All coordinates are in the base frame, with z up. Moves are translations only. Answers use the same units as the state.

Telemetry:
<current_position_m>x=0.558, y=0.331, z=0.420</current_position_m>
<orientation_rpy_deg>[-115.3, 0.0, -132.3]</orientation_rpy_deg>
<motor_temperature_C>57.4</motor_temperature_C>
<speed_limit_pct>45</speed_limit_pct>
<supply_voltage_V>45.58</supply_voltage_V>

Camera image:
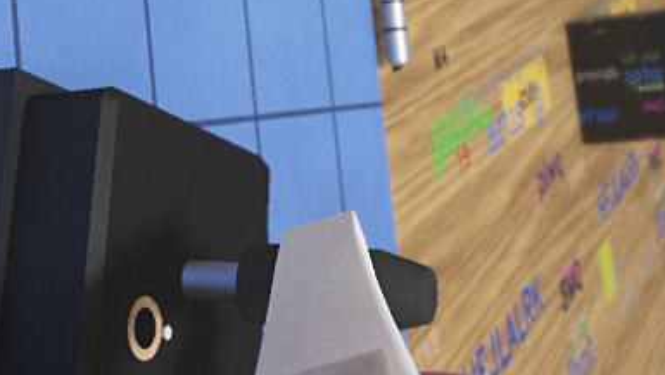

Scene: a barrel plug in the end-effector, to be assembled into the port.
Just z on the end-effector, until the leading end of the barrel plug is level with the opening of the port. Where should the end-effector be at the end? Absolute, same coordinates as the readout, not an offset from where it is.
x=0.558, y=0.331, z=0.412
